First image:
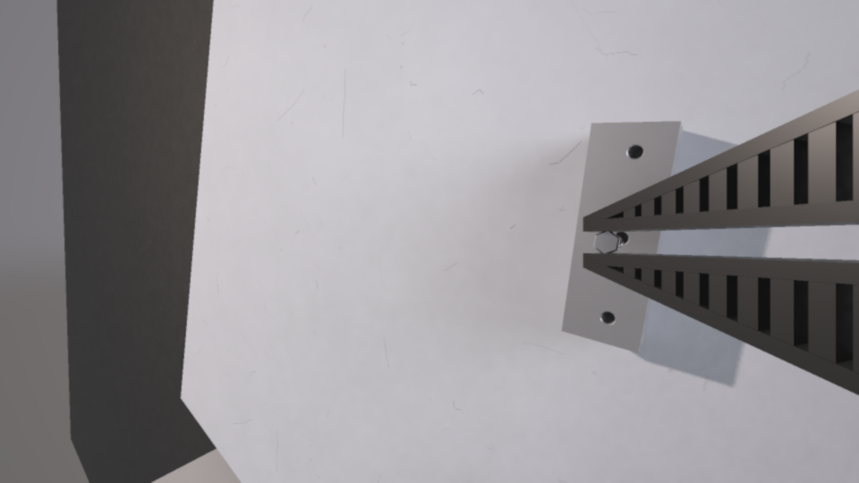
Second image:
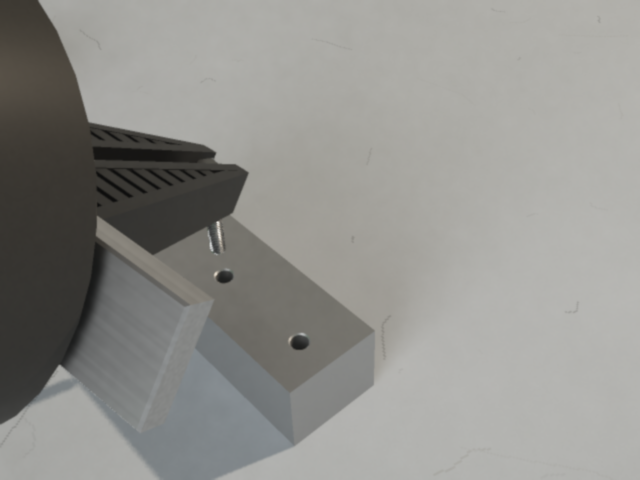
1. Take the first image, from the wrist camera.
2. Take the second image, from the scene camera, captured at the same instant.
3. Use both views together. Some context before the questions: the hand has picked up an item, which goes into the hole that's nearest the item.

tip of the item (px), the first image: (616, 242)
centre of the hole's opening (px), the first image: (621, 238)
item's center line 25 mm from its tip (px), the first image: (608, 242)
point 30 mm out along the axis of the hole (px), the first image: (604, 246)
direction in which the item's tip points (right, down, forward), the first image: [0.54, 0.00, 0.84]
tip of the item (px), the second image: (218, 249)
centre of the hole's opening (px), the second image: (224, 275)
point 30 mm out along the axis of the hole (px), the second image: (210, 189)
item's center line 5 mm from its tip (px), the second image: (216, 236)
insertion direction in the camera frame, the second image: [0.03, 0.73, 0.68]
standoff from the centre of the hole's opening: 0.97 cm
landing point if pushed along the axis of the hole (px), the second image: (222, 275)
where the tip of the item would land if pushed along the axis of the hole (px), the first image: (621, 239)
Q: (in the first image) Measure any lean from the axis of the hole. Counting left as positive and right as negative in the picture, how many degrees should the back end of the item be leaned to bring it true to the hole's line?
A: 3°
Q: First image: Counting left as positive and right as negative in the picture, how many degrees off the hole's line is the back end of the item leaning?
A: -3°
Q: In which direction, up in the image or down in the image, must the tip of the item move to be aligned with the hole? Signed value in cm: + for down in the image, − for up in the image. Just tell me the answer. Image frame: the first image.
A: -0.06
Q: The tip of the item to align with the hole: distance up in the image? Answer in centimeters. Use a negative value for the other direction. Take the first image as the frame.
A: 0.06
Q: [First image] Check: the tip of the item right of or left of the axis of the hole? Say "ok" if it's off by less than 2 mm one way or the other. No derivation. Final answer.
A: ok
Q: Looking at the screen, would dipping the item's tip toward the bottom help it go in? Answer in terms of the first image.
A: No
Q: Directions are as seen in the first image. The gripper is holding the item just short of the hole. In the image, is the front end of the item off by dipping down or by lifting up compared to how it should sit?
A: down
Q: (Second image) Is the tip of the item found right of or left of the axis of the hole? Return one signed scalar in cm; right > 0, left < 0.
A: -0.05
